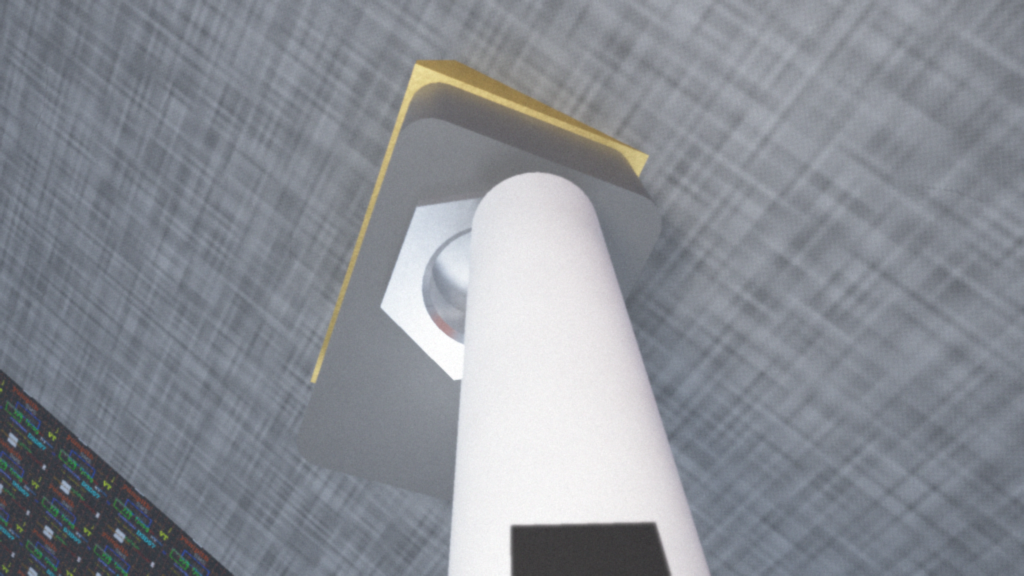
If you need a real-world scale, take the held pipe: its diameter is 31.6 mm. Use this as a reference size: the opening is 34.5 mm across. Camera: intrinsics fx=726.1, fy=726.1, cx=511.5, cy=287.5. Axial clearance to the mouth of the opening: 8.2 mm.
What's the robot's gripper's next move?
Shift the held pipe 13 mm left and 19 mm away from the camera. Then push it straight in.

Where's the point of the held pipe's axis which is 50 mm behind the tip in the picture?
[548, 341]

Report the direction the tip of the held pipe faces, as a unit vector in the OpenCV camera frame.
[-0.02, -0.48, 0.88]

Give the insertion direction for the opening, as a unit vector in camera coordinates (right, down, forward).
[-0.05, -0.46, 0.89]

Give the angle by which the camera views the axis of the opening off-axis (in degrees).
27 degrees

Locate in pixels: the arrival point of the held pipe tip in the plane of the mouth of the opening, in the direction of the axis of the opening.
[532, 220]

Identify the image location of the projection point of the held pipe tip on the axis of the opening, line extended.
[493, 304]
